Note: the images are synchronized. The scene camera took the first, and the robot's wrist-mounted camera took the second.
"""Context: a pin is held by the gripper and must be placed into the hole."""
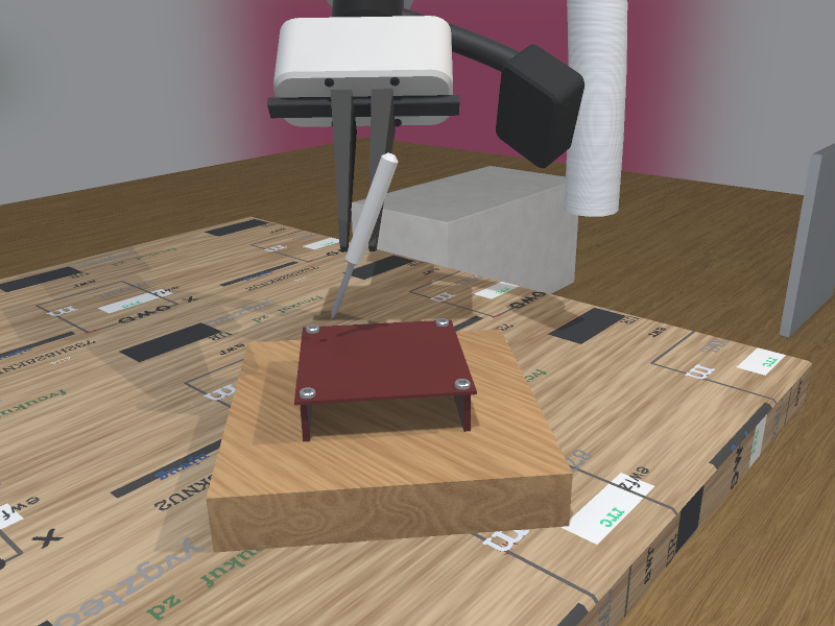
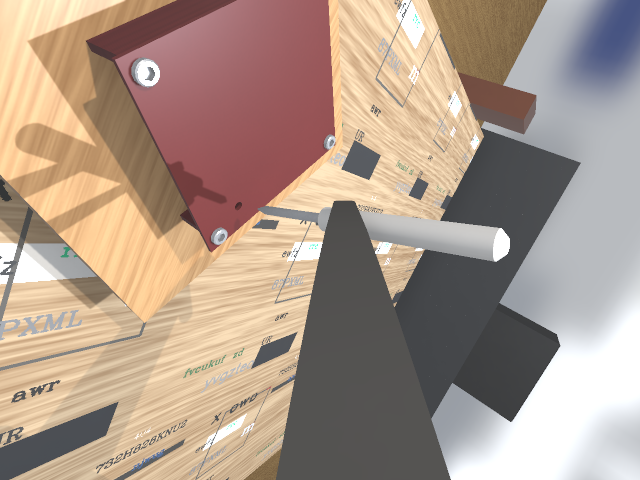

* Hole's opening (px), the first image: (322, 340)
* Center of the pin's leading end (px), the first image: (331, 318)
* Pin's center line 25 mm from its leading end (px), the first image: (347, 275)
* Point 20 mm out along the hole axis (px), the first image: (320, 303)
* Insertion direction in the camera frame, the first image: [0.02, 0.93, 0.38]
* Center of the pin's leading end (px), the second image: (257, 208)
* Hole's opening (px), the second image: (238, 206)
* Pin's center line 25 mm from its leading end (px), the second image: (306, 216)
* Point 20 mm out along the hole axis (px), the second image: (274, 228)
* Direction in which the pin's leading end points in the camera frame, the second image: [-0.76, -0.14, 0.63]
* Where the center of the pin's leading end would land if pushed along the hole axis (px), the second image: (236, 196)
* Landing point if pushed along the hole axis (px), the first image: (333, 340)
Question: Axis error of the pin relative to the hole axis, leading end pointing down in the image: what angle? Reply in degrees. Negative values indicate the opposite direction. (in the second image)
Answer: 14
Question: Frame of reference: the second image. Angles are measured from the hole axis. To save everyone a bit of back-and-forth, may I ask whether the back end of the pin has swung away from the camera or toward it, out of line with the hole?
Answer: Toward
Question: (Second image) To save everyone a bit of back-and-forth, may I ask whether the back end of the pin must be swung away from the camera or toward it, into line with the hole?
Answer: Away
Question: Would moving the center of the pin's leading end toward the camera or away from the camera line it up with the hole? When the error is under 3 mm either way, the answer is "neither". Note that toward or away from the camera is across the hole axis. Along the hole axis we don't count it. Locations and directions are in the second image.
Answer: Away
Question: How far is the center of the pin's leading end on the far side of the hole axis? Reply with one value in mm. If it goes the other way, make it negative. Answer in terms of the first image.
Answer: -0.9
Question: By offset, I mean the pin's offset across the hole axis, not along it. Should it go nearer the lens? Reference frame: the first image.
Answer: No
